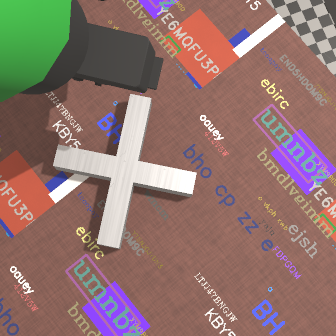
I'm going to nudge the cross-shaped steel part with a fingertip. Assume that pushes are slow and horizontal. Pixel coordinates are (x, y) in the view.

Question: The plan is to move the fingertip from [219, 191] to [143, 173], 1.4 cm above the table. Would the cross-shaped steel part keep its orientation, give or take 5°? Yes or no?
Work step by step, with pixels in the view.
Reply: In the view, it goes mostly left.
The center of mass is at [125, 171].
The push's line passes through the center of mass.
Pushing left, through the center of mass, slides it with almost no turn.
Answer: Yes
